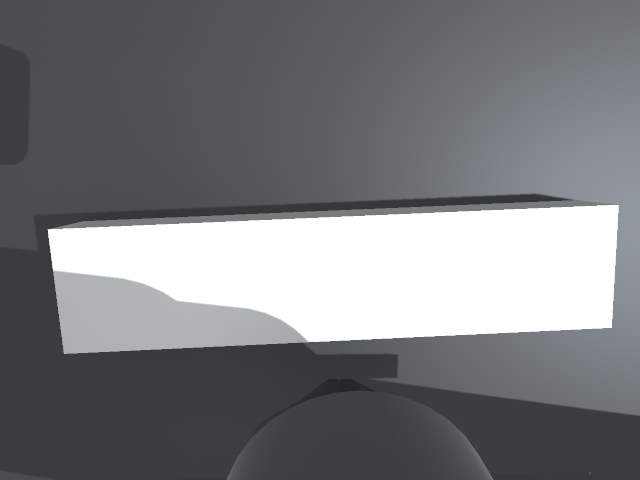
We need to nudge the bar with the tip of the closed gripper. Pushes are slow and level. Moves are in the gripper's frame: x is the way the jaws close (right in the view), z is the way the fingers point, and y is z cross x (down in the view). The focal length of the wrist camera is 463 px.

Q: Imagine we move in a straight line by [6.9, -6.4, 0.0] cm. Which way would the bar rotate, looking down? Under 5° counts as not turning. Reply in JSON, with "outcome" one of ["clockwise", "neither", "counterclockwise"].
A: {"outcome": "counterclockwise"}
